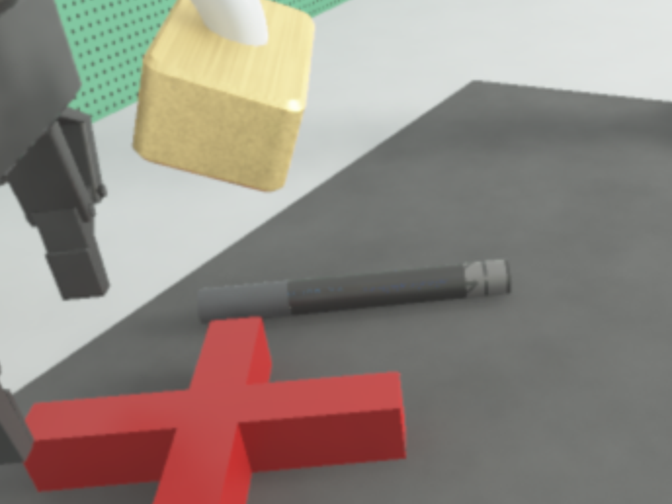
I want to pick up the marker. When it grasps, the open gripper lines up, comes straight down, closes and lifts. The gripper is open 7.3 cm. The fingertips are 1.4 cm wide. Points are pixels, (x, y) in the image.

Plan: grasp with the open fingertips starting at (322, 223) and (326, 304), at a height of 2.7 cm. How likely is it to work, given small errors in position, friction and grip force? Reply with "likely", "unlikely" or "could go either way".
unlikely
